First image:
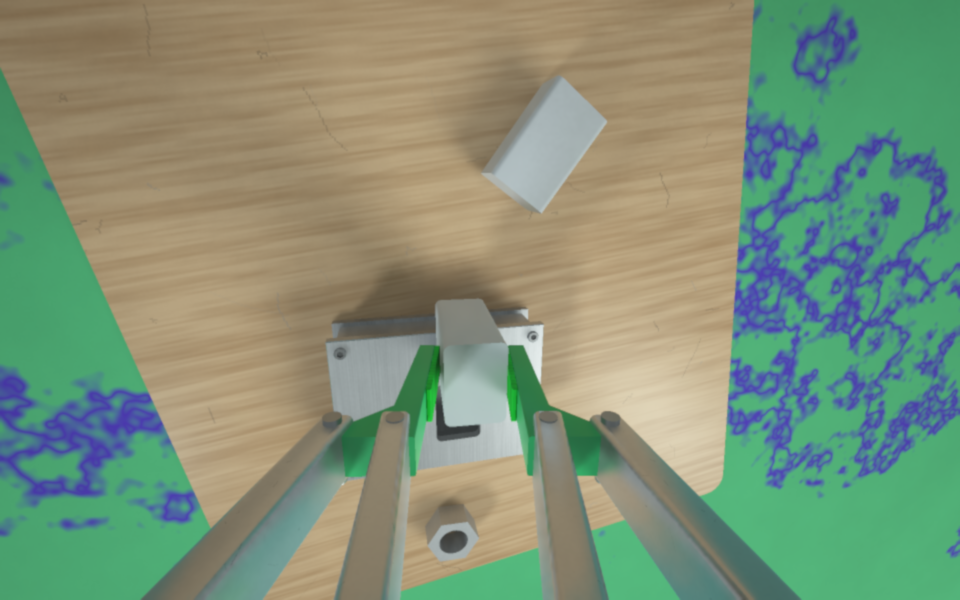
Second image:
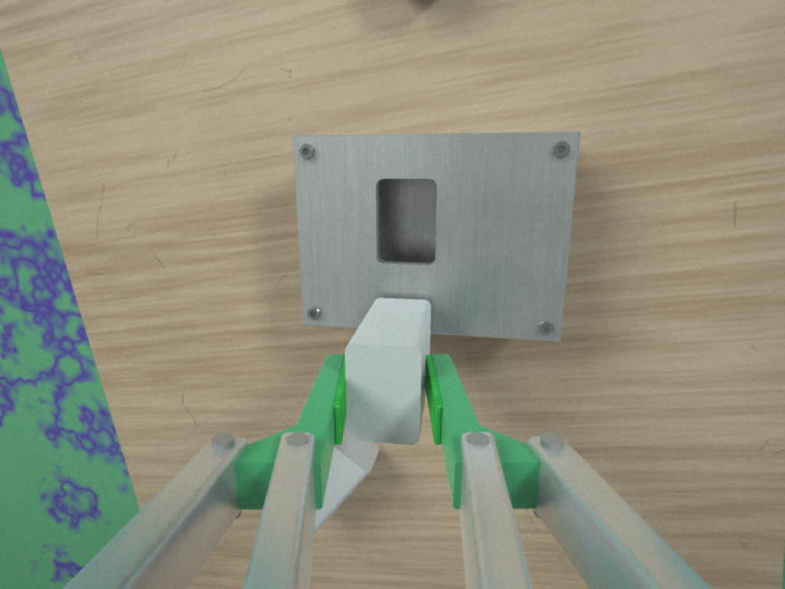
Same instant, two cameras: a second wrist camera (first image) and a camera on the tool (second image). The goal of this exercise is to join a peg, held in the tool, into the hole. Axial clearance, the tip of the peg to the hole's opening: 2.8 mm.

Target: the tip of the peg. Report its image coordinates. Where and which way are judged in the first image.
(460, 331)
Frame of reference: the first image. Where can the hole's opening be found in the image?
(458, 411)
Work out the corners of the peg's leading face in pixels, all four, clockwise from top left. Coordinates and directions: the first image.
(435, 300), (483, 298), (483, 360), (436, 363)
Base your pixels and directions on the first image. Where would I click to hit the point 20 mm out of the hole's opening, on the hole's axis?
(466, 437)
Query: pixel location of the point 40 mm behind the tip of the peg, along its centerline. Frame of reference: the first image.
(472, 375)
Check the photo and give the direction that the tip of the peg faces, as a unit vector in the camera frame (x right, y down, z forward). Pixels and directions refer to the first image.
[-0.15, -0.29, 0.95]
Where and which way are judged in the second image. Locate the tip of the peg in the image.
(402, 337)
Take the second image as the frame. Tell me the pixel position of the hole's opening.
(405, 222)
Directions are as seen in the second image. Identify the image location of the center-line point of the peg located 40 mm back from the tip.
(386, 384)
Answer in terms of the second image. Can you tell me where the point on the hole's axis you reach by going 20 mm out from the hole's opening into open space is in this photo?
(394, 229)
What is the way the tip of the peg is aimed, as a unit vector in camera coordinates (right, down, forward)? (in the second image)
[0.13, -0.25, 0.96]
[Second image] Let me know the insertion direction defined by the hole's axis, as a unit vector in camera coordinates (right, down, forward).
[0.20, -0.25, 0.95]
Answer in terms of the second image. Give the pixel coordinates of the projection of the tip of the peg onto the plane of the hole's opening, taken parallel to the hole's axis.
(403, 334)
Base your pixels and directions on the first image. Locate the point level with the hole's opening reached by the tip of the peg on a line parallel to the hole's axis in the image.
(458, 329)
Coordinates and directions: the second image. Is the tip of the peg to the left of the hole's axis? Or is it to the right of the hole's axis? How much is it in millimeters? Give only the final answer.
left, 0.7 mm
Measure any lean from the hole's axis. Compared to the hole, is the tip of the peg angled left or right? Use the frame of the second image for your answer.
Left.
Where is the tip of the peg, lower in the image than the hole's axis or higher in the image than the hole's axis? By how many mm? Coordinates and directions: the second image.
lower, 41.8 mm
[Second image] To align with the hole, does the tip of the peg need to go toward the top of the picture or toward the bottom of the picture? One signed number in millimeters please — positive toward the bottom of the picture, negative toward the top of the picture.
-41.8
